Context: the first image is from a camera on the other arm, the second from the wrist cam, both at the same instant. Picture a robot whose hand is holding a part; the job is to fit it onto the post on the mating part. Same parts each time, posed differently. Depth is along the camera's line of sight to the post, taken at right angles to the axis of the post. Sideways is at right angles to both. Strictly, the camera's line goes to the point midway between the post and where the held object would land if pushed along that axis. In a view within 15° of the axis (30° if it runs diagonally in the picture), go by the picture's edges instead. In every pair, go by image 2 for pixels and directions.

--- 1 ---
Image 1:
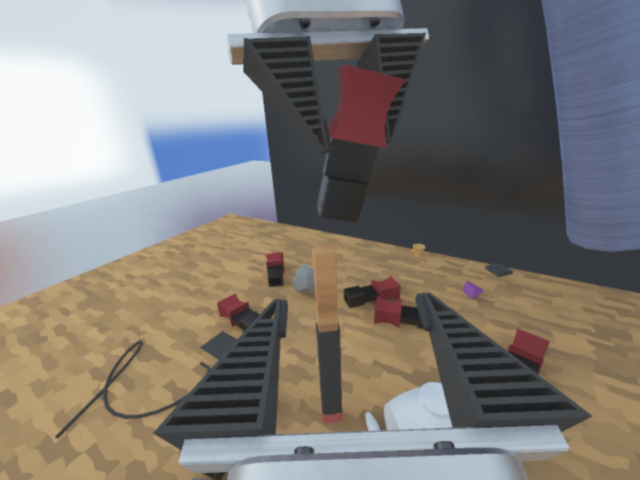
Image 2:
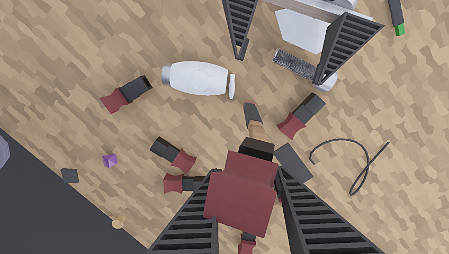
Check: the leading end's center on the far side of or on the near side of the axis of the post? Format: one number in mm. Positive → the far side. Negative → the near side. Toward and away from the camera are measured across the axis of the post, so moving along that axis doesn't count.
-8.8
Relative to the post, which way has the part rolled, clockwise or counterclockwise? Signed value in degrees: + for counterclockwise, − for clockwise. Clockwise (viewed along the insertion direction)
1
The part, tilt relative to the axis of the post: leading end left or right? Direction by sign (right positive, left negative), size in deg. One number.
10
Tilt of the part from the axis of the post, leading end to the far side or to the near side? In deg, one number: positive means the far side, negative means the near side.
9
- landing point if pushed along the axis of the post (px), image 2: [254, 139]

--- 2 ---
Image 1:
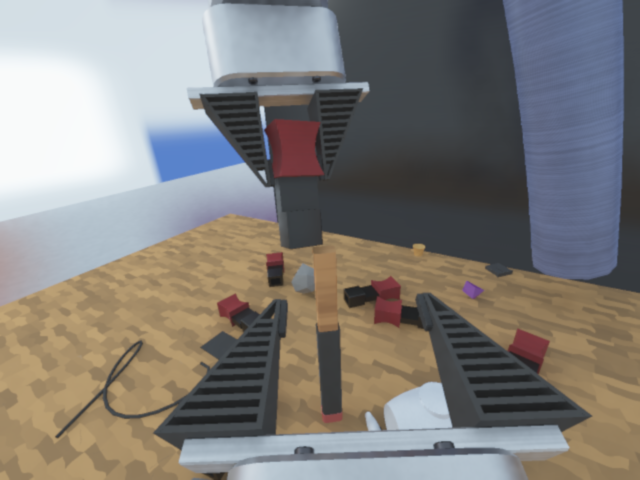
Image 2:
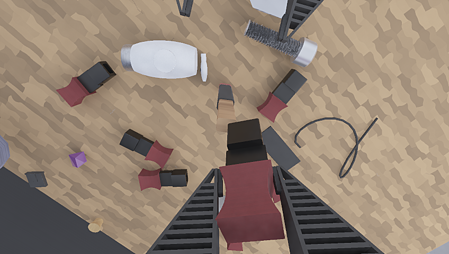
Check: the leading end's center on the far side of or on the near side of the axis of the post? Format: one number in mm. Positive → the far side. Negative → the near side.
4.6
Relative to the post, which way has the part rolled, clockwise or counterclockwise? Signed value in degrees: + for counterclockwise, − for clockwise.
21
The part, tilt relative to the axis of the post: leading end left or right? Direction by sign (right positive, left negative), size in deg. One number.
5
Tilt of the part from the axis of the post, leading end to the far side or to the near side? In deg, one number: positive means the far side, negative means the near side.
-17
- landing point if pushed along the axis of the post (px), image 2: [244, 128]

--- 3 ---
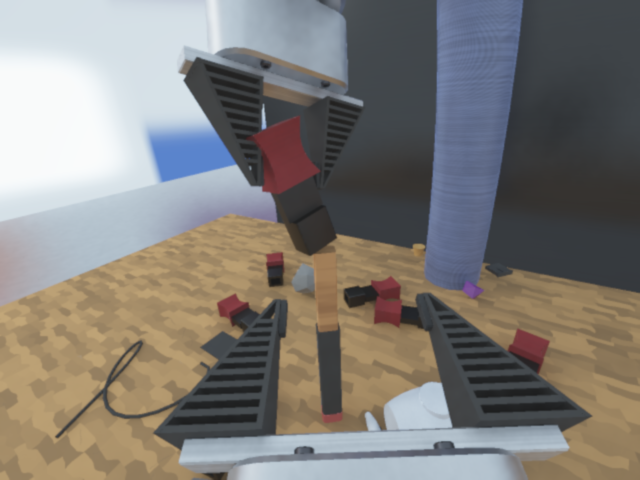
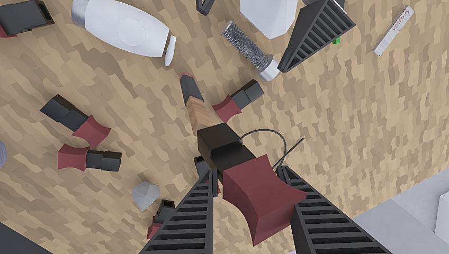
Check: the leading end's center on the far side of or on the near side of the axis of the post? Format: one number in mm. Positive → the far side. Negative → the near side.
2.7
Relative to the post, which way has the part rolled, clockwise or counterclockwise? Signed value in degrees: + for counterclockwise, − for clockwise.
29
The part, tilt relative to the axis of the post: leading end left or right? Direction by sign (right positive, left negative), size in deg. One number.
-13
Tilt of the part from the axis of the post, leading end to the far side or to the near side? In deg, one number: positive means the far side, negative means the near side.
-12
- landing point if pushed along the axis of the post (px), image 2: [210, 133]

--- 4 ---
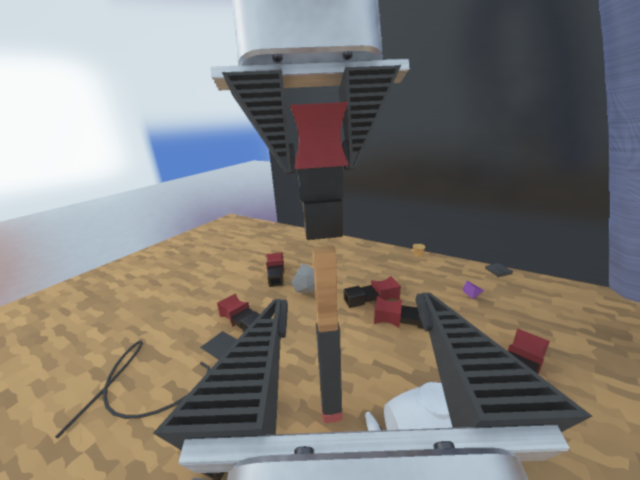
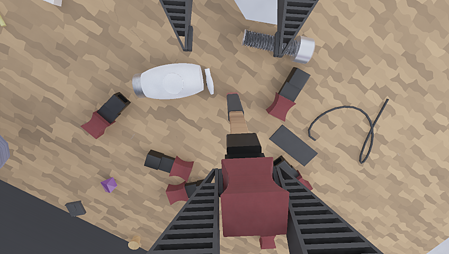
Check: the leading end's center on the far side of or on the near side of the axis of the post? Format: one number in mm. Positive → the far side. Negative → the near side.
0.0
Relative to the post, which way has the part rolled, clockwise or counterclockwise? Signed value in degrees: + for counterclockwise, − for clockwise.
0
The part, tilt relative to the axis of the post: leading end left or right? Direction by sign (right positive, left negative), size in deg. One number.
0
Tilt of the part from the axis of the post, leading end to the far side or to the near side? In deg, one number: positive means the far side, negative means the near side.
0
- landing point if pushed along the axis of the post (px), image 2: [240, 138]

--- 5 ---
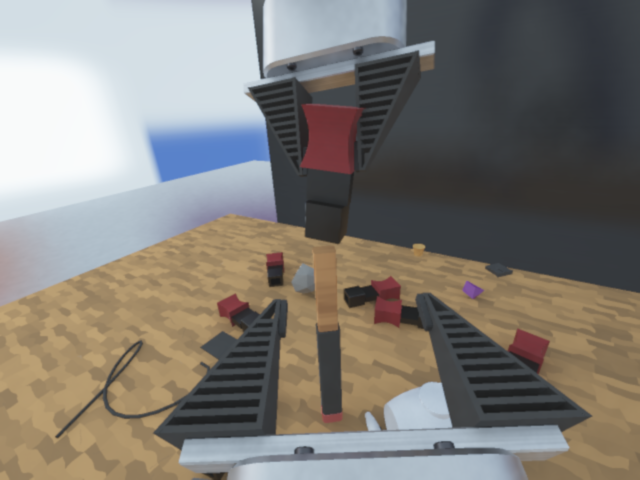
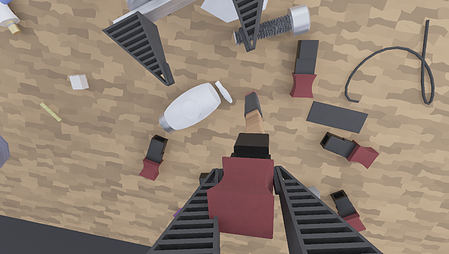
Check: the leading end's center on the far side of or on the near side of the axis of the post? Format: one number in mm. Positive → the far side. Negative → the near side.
-0.4
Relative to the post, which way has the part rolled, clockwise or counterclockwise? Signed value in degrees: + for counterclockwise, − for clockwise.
-26
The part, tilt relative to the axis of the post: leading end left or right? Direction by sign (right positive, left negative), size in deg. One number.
6
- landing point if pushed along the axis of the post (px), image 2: [253, 139]

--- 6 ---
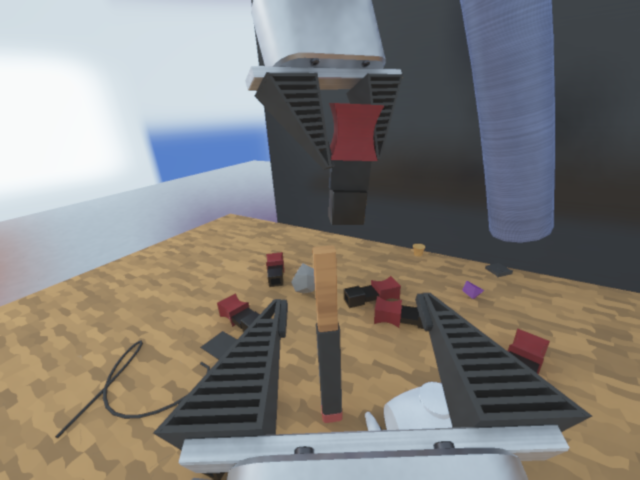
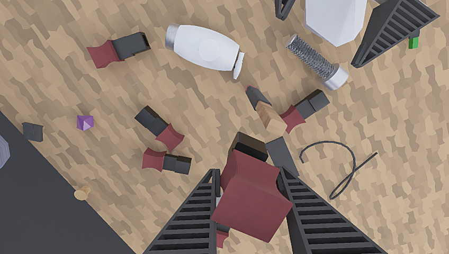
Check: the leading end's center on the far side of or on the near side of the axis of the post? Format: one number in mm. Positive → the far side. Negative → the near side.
0.4
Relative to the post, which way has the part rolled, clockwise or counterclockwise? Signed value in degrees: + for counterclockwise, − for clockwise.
-1
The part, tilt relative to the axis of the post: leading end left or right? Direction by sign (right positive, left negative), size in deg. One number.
3
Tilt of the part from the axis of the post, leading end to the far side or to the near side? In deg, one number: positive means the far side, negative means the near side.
4
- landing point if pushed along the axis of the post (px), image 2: [244, 141]
